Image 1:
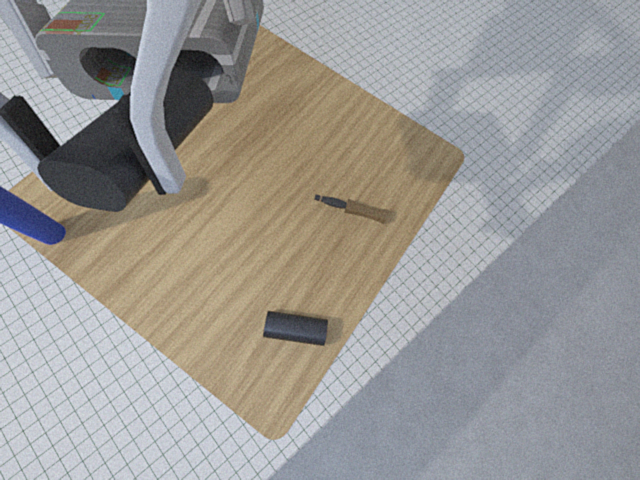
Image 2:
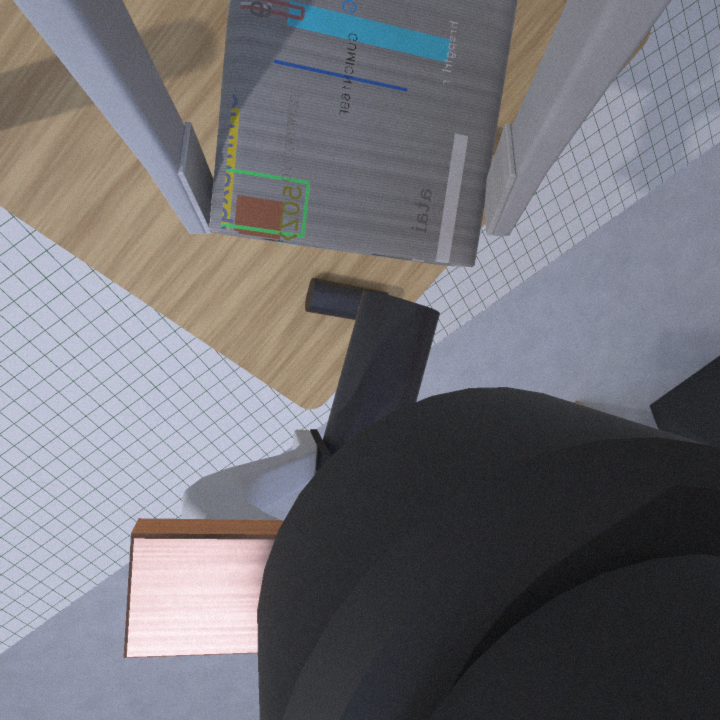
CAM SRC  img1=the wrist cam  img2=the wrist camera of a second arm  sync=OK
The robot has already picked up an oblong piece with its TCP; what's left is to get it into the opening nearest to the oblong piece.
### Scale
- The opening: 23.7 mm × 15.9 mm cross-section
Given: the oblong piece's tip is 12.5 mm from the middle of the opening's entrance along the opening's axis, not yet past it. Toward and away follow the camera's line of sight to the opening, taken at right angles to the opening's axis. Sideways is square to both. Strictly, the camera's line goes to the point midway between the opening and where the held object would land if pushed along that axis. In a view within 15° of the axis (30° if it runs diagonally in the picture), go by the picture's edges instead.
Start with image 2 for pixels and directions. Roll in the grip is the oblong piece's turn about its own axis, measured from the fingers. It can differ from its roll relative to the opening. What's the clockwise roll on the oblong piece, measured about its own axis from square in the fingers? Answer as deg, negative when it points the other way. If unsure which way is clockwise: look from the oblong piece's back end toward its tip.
0
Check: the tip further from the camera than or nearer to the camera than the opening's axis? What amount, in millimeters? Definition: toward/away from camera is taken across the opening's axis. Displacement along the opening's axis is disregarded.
0 mm
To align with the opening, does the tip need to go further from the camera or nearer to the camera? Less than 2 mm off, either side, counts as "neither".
neither
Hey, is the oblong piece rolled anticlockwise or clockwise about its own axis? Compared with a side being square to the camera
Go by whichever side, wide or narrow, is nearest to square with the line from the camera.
Clockwise
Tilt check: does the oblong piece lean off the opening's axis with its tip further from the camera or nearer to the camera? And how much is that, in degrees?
Further, 11°
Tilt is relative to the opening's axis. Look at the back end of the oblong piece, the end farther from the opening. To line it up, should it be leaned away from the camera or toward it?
Away
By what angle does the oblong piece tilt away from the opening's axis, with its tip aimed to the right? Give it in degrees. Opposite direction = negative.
7
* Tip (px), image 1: (182, 92)
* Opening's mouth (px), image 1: (193, 70)
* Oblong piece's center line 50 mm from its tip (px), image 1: (92, 178)
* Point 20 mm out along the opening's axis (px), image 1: (178, 103)
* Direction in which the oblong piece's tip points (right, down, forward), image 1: [0.22, -0.73, 0.64]
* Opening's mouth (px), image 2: (411, 259)
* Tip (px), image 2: (401, 302)
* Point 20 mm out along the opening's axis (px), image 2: (401, 329)
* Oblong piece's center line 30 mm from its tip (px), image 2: (374, 403)
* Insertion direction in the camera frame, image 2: [0.13, -0.98, -0.16]
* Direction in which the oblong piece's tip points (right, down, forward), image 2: [0.26, -0.96, 0.03]
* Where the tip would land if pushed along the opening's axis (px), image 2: (407, 259)
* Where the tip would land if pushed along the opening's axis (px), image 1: (191, 72)
